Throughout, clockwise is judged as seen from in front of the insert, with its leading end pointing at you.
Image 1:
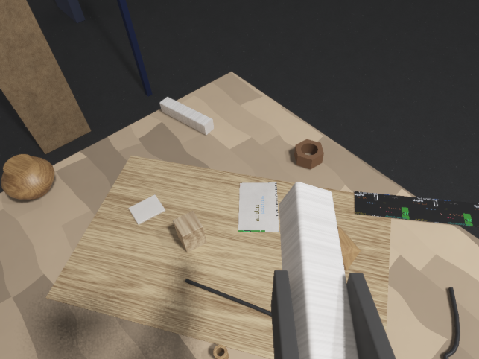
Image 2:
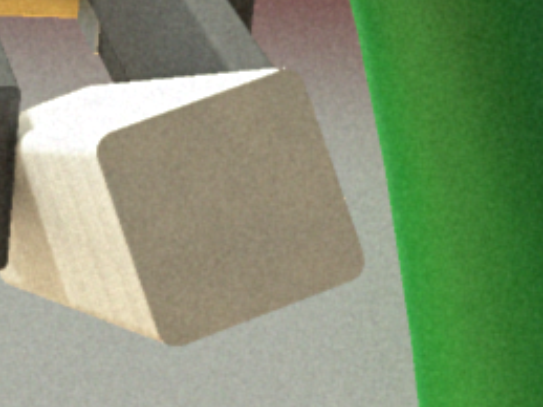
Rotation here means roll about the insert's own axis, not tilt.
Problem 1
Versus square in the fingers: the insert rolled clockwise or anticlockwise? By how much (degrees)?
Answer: Anticlockwise, 21°
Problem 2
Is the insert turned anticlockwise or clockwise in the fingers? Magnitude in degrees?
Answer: Anticlockwise, 21°
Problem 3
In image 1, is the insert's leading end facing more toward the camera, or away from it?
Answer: Away
